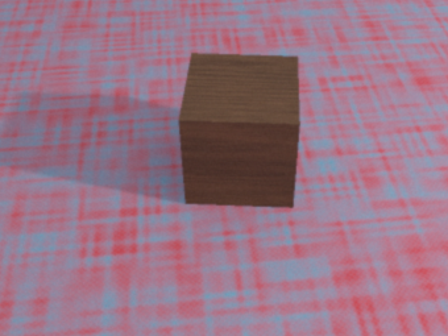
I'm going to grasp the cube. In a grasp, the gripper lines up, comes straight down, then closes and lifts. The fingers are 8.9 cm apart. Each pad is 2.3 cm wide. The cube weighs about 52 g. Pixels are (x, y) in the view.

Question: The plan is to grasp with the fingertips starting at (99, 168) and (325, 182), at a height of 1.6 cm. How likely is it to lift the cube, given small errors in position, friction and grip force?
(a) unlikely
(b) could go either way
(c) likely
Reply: c
